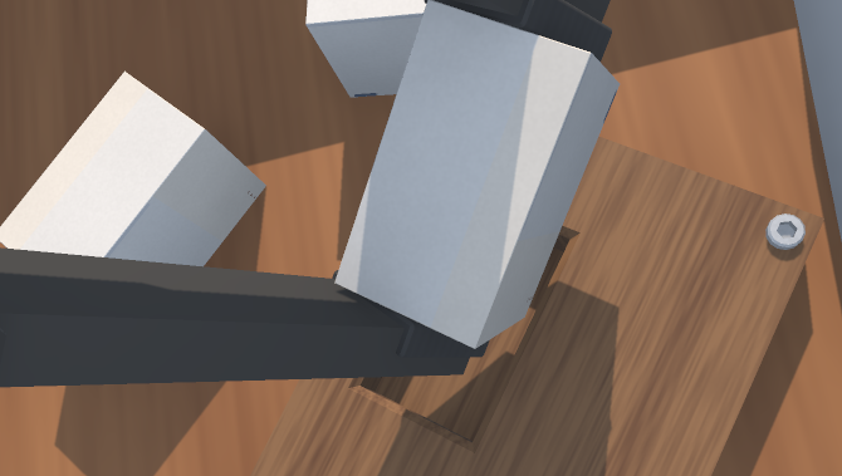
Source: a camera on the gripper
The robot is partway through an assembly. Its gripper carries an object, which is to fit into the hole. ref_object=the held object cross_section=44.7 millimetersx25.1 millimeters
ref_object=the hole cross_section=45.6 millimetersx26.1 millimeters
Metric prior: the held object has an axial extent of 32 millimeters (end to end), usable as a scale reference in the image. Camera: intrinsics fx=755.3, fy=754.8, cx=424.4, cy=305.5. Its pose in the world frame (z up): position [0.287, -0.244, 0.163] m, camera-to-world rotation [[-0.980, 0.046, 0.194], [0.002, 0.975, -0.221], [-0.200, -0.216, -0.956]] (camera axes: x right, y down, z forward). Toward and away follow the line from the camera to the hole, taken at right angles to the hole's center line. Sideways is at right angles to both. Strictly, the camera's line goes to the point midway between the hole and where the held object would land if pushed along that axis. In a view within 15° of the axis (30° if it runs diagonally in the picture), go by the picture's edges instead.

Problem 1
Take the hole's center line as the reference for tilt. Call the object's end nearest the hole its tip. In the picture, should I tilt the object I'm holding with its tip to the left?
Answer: Yes

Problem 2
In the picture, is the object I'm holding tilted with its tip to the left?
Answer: No

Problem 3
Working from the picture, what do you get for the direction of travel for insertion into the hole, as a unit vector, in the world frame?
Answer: [0.00, 0.00, -1.00]

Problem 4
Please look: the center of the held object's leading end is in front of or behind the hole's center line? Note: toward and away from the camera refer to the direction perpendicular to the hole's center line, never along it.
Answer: Behind

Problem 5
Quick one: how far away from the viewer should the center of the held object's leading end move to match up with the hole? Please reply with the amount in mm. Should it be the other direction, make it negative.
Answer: -15

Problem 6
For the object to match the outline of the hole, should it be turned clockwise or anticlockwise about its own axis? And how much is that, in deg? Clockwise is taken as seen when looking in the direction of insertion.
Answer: 0 degrees

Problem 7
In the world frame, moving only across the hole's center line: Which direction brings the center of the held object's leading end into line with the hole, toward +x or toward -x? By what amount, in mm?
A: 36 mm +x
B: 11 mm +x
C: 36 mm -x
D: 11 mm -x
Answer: B

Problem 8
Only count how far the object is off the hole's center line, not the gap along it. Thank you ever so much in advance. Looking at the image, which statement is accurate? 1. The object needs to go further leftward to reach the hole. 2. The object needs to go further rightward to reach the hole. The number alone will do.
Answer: 1

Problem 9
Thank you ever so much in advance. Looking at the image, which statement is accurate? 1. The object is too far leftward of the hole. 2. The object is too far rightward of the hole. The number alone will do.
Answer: 2

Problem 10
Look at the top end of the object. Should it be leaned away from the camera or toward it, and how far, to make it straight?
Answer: Away from the camera, 15 degrees

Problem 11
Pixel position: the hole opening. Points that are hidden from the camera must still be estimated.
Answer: x=463, y=311

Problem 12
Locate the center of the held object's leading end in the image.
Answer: x=507, y=180

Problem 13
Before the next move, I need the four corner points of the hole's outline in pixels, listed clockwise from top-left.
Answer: x=455, y=190, x=570, y=236, x=471, y=442, x=357, y=384

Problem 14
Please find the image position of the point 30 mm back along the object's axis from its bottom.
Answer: x=455, y=177

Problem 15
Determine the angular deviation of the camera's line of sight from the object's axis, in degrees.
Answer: 15 degrees

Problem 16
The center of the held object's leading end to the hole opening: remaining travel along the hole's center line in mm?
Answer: Can't tell exactly from nearly end-on: probably 10 to 27 mm. A side view would settle it.

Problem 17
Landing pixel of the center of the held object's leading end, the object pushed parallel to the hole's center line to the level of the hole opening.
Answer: x=515, y=211
